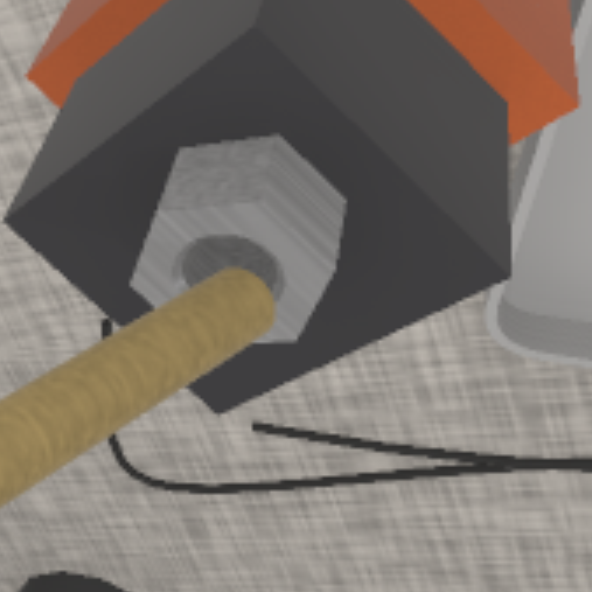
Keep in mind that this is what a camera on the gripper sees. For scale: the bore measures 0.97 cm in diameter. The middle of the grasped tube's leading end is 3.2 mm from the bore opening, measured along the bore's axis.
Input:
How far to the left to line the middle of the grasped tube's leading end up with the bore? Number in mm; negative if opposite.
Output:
+1.9
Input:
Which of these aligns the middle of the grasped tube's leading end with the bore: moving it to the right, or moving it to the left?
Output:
Left
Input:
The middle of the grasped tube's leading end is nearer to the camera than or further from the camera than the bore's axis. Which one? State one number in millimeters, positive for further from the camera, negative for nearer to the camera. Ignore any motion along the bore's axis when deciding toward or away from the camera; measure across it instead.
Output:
+0.4
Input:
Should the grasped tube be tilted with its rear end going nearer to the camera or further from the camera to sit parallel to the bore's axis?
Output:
Further
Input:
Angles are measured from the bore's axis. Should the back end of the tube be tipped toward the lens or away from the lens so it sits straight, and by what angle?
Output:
Away from the lens, 7°
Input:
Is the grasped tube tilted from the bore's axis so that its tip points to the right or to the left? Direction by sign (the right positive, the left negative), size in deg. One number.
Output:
+27
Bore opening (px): (227, 277)
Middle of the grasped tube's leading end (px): (241, 303)
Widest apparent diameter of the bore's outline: 96 px
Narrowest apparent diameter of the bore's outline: 71 px
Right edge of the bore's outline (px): (274, 288)
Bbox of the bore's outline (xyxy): [180, 240, 275, 312]
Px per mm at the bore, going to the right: 10.0
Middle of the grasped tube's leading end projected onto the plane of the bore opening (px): (245, 284)
